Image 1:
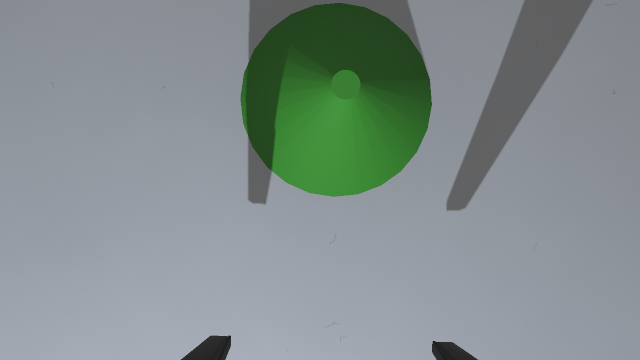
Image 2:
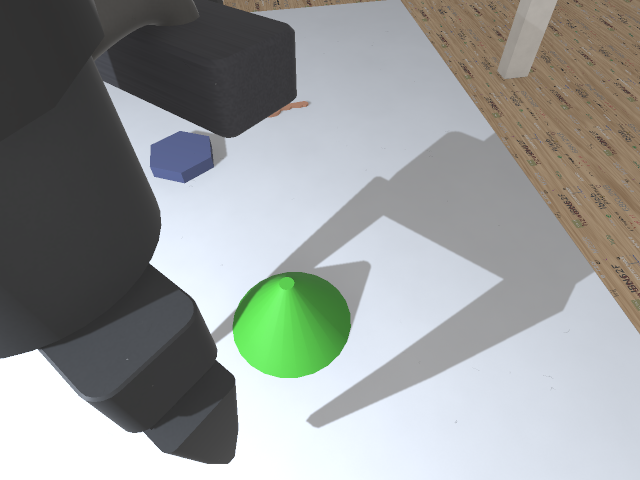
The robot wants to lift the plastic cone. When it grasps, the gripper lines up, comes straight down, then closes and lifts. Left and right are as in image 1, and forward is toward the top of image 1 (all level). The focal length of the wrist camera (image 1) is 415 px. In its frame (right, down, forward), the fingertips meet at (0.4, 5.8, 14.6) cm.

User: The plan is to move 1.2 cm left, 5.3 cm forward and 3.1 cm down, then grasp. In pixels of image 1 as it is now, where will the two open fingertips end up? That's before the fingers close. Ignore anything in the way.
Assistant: (213, 183) and (384, 190)

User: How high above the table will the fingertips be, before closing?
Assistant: 0.8 cm

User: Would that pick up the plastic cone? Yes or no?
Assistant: No

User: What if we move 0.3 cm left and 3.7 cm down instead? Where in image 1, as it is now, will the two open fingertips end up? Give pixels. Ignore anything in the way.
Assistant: (240, 302) and (401, 307)
